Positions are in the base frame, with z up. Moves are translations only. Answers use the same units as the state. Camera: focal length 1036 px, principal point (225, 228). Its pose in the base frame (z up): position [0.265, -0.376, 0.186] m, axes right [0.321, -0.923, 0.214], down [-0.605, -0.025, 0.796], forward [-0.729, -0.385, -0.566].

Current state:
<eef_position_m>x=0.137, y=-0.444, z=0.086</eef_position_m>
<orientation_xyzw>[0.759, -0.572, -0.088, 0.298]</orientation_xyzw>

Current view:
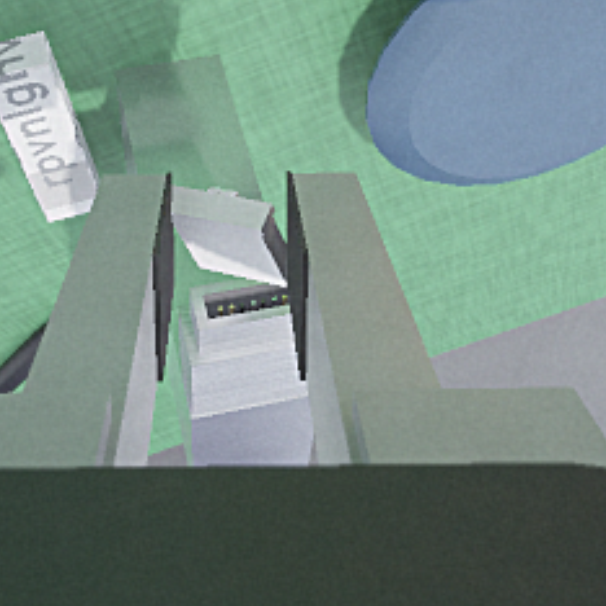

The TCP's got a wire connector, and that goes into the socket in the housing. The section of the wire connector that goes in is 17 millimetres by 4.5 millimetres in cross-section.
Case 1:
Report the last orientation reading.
[0.759, -0.572, -0.088, 0.298]
